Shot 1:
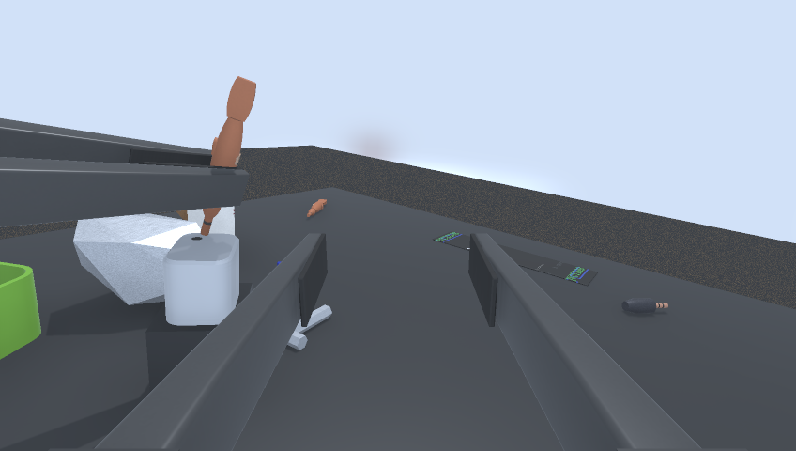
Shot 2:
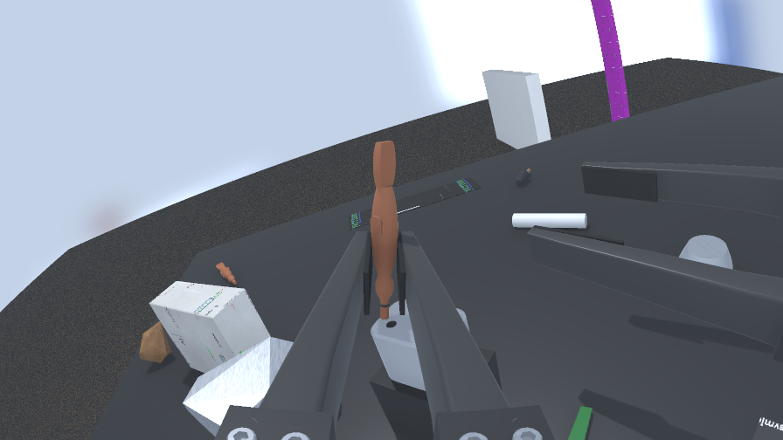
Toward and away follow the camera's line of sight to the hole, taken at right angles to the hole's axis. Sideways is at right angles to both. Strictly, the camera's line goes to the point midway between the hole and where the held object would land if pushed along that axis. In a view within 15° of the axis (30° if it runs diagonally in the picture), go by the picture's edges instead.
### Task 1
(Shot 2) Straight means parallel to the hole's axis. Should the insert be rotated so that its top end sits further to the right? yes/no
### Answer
no
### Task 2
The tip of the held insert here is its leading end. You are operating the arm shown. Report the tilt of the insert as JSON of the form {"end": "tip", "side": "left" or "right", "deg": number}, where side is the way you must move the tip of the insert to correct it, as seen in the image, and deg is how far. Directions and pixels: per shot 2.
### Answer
{"end": "tip", "side": "right", "deg": 18}
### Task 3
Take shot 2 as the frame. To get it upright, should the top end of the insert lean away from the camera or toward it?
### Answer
toward
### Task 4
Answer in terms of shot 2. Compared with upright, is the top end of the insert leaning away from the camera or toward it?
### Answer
away
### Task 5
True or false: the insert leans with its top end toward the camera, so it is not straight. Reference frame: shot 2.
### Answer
False
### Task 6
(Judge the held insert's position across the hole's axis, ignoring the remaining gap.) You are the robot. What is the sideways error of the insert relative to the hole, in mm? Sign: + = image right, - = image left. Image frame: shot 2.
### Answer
-2 mm
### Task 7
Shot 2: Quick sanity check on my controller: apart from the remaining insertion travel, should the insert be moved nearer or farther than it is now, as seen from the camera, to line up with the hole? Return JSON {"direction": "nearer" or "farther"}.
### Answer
{"direction": "nearer"}
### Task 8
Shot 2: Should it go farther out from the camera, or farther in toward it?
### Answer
Farther in toward the camera, 5 mm.
